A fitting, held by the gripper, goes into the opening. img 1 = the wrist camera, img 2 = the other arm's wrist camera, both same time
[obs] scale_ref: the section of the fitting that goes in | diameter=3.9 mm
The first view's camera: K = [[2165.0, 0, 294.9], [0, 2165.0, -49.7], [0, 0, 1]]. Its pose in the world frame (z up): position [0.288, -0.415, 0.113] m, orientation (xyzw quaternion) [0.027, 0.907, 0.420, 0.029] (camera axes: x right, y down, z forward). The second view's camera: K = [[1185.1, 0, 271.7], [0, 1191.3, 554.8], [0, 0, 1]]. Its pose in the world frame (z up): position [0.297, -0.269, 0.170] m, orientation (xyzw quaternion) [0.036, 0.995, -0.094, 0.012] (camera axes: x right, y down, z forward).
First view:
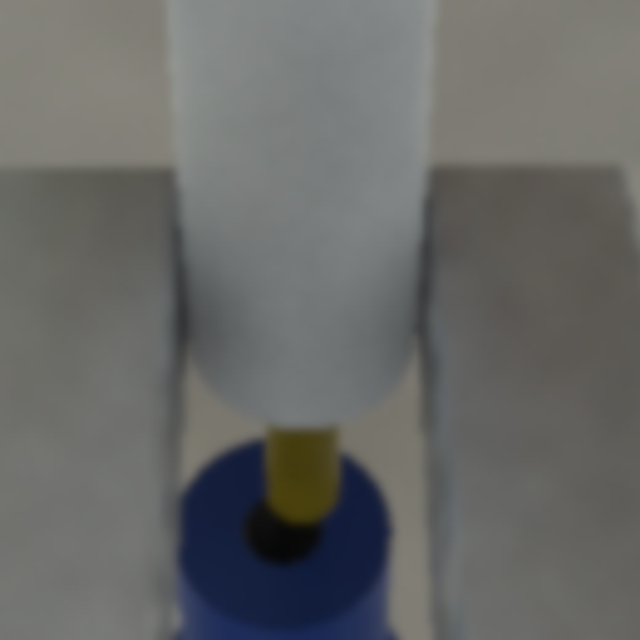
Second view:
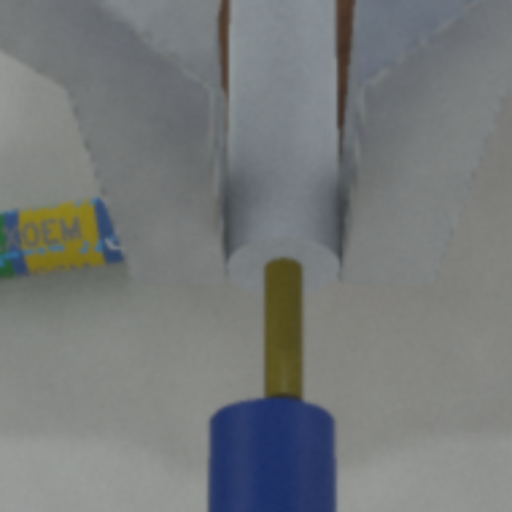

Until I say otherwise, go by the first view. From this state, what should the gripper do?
Shift the fitting 1.1 mm to the left and 0.6 mm nearer to the camera. Then push it straight in.
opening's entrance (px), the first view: (282, 529)
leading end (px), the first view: (302, 492)
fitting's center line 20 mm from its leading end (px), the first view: (302, 264)
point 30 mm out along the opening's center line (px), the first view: (276, 176)
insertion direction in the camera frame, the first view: [0.00, 0.72, 0.69]
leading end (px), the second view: (283, 401)
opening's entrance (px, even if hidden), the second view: (272, 424)
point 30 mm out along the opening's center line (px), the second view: (272, 156)
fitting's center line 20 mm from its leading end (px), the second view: (283, 221)
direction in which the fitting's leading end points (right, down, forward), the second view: [0.00, 0.96, -0.29]
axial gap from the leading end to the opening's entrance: 2.7 mm
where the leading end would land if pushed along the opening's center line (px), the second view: (283, 427)
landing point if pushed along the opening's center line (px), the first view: (303, 519)
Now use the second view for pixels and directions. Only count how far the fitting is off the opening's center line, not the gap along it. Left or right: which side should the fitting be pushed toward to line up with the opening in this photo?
left
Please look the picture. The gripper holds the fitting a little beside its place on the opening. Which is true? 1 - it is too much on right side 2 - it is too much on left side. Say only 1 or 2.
1
